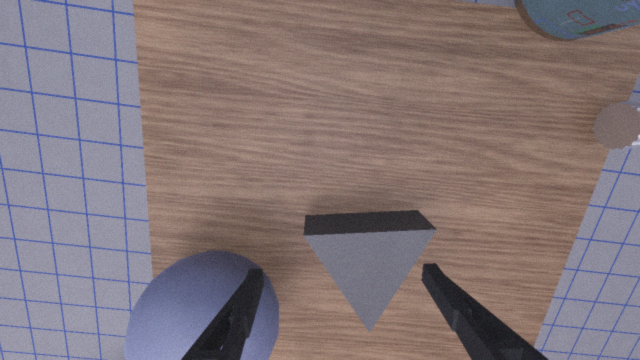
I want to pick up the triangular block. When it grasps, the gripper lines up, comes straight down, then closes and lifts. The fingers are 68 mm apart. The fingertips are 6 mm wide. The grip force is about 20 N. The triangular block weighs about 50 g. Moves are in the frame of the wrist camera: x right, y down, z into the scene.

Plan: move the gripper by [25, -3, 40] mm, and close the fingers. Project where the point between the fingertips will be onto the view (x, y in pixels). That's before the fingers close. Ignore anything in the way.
[380, 244]

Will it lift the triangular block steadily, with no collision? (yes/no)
no

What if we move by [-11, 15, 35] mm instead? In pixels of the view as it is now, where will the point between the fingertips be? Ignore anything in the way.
[318, 279]

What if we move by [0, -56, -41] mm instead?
[355, 123]

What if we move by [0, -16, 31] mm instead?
[338, 225]
